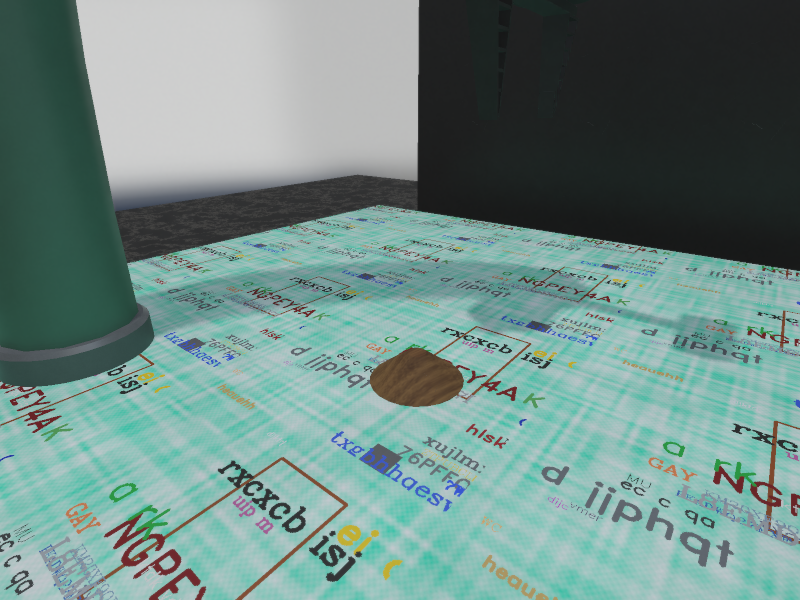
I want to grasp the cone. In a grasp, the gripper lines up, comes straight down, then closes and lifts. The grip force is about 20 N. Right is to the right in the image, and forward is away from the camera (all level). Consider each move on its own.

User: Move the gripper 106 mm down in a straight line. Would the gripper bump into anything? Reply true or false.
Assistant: false

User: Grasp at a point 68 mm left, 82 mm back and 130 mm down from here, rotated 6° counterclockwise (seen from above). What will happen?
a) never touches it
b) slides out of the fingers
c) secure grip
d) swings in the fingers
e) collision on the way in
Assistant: b

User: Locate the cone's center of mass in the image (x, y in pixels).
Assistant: [416, 370]
